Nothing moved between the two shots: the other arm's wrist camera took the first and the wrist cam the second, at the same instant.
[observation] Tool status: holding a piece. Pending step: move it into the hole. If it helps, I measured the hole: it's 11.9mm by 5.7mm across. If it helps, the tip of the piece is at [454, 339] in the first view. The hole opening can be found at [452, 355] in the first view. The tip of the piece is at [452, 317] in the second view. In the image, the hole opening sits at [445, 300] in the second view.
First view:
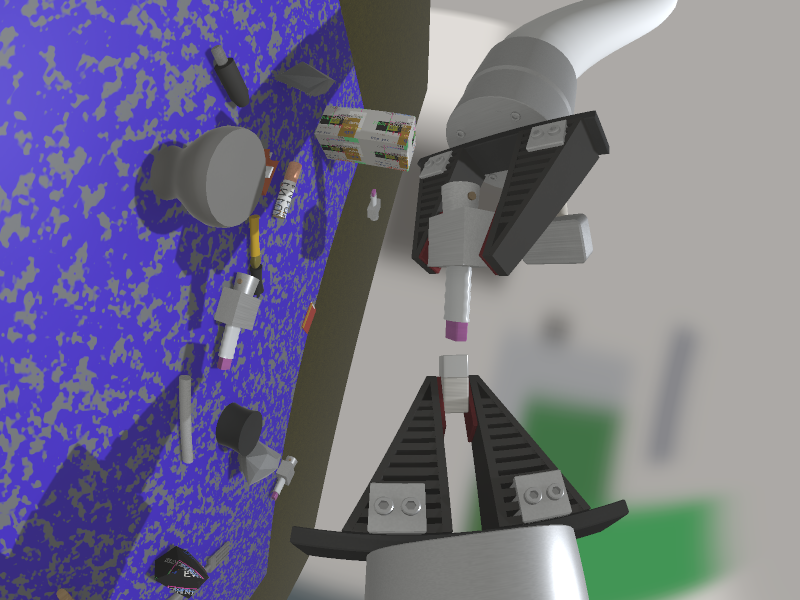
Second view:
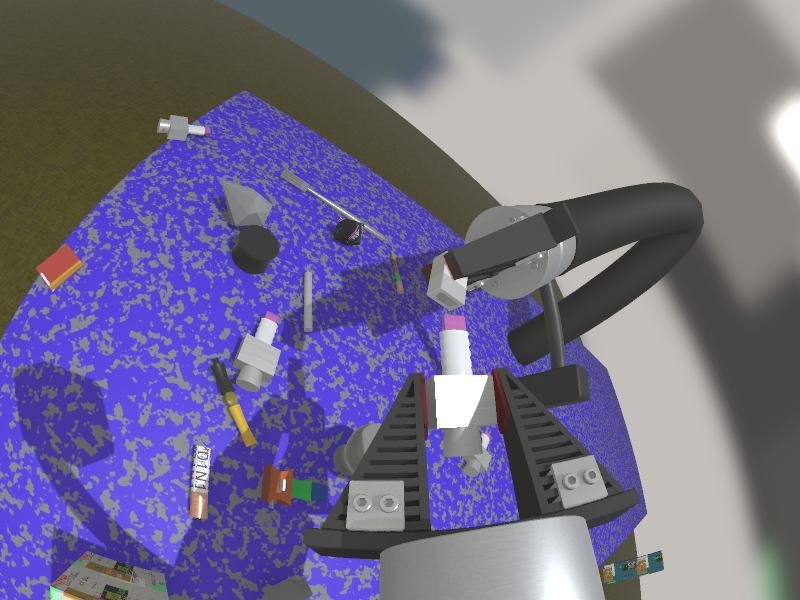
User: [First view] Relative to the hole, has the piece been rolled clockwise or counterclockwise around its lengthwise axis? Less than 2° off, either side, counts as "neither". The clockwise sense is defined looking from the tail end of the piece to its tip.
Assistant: Counterclockwise
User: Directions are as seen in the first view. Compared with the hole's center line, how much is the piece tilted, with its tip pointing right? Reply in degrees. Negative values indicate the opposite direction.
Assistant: -5
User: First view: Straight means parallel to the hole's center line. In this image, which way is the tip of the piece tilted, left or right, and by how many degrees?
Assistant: Left, 5 degrees
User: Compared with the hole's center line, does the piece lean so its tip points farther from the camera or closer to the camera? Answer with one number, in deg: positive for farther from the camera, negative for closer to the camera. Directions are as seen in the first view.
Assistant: 15
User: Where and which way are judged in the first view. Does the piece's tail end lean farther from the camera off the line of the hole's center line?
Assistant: No
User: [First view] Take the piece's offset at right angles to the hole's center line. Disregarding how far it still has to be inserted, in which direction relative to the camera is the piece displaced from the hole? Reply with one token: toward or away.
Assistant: toward
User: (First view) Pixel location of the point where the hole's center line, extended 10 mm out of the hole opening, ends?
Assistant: [452, 332]
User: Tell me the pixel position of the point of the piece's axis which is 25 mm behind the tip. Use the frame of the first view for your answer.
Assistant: [458, 279]
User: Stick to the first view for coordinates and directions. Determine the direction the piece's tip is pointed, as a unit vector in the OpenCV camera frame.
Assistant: [-0.04, 1.00, 0.06]
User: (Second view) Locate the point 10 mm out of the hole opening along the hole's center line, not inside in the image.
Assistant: [443, 317]
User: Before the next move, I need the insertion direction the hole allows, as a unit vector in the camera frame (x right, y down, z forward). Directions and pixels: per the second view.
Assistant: [0.21, -0.81, 0.55]
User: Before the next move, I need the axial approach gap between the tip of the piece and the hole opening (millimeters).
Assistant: 7
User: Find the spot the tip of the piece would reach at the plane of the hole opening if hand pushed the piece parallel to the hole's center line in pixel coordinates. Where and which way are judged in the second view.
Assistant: [453, 305]
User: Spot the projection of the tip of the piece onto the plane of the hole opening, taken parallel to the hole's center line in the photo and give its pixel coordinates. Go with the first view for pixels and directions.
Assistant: [455, 354]
